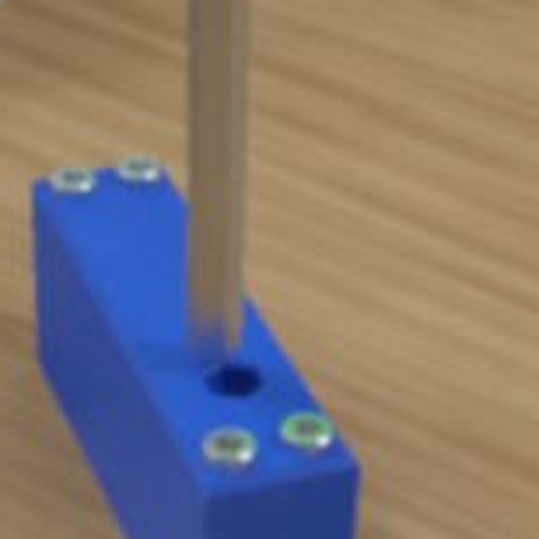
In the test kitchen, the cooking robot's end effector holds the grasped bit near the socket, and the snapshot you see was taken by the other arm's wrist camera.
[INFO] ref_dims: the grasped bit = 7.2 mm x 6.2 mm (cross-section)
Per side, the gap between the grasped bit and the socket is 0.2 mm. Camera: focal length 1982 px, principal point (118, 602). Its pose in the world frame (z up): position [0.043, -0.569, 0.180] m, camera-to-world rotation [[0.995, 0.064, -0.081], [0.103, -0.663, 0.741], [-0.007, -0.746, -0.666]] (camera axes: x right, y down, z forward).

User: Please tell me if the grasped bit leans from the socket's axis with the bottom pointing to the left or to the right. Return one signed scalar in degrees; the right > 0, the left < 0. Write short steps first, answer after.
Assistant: Bottom at (213, 348)
30 mm back along its center line: (216, 131)
If it were straight, that would be at (220, 135)
The difference has a component of 3.4 px to the left
At about 8.51 px/mm, that's 3.4 / 8.51 = 0.4 mm
Its tail end leans asin(0.4 / 30) = 1° that way, so its bottom points to the right
Final answer: +1
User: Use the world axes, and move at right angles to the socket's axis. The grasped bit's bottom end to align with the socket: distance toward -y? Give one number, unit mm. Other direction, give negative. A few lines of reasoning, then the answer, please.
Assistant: Move to the right ≈ 2.6 mm, along [1.00, 0.04, 0.00]
Move away from the viewer ≈ -3.3 mm, along [-0.04, 1.00, 0.00]
y: 2.6 × 0.04 + -3.3 × 1.0 = -3.2 mm
Final answer: +3.2
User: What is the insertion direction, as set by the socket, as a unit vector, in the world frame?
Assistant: [0.00, 0.00, -1.00]
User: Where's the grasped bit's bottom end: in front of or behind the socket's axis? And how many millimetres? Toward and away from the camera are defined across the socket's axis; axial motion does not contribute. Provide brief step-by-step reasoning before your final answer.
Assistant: Bottom at (213, 348), socket at (233, 379)
Gap along the axis ≈ 2.4 mm
Pushed straight in, it lands at (213, 363)
Its miss has a component of 14.9 px away from the viewer
Scale that way ≈ 4.54 px/mm
Offset = 14.9 / 4.54 = 3.3 mm
Final answer: 3.3 mm behind
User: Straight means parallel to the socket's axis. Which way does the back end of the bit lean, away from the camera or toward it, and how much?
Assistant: Away from the camera, 2 degrees.
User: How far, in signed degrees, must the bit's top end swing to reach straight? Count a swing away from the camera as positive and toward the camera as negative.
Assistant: -2°
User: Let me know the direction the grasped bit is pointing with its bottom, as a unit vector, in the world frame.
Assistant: [0.01, -0.03, -1.00]
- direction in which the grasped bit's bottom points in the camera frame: [0.02, 0.77, 0.64]
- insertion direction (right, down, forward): [0.01, 0.75, 0.67]
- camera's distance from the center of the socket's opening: 25.4 cm
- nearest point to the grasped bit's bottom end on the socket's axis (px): (233, 363)
